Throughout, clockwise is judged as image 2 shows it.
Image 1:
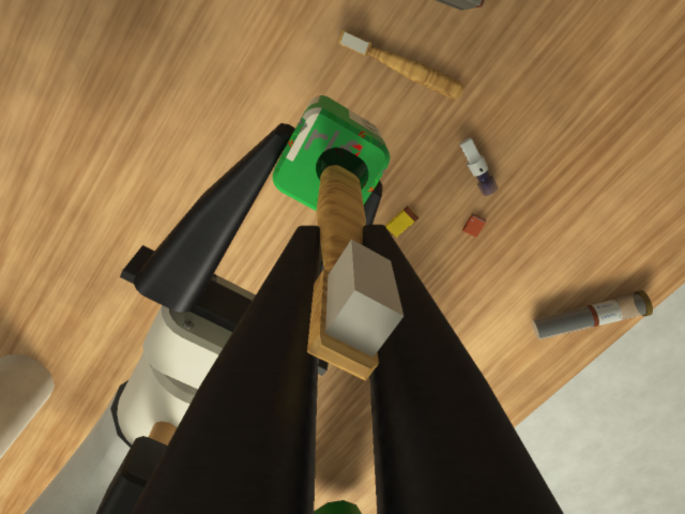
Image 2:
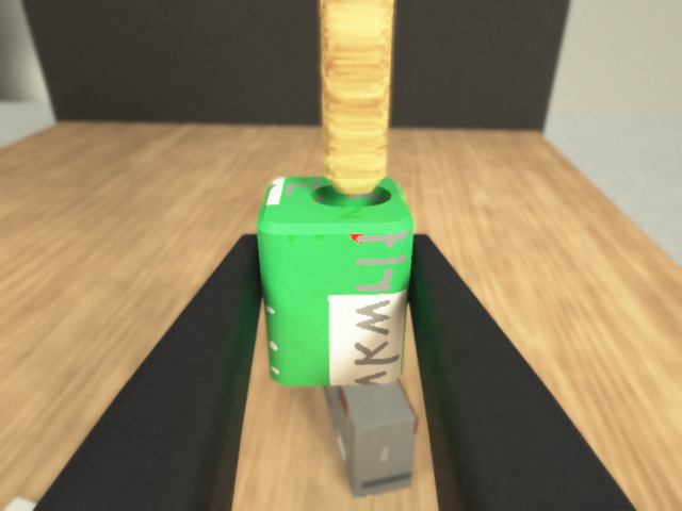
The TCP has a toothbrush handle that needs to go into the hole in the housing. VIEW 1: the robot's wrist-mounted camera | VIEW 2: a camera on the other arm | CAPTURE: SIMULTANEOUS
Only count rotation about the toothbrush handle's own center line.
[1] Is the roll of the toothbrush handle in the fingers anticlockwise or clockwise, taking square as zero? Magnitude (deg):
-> Clockwise, 32 degrees
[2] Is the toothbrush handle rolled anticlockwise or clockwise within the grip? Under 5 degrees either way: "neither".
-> Clockwise
